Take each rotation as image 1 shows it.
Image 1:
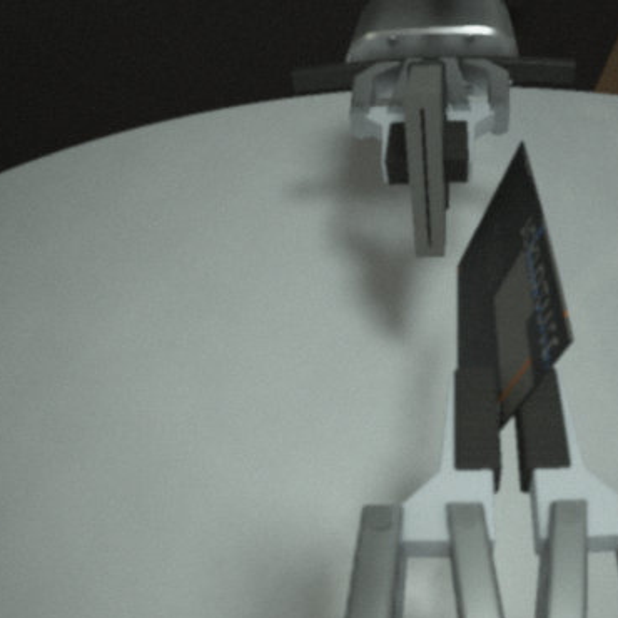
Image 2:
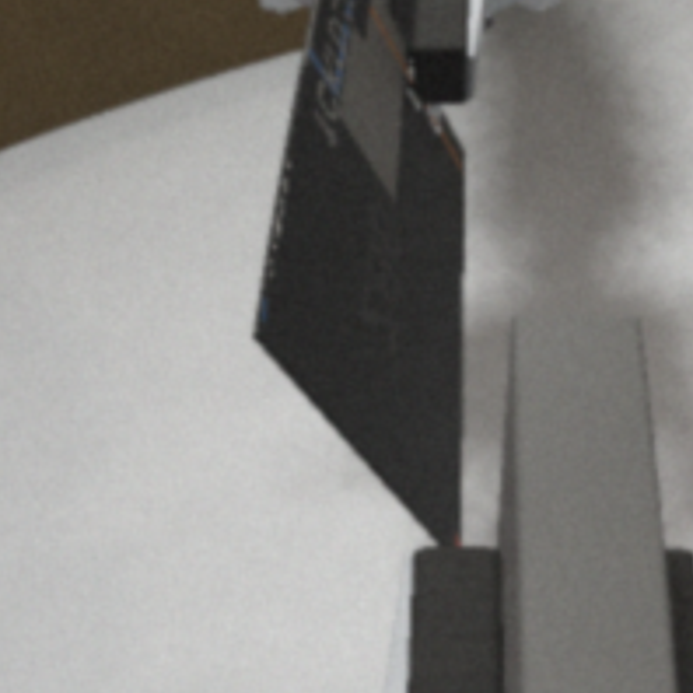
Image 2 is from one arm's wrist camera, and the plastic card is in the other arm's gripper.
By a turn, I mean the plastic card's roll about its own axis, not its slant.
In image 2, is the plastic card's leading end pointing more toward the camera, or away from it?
Toward

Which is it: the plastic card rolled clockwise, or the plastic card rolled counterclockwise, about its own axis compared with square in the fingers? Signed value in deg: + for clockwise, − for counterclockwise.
22.1
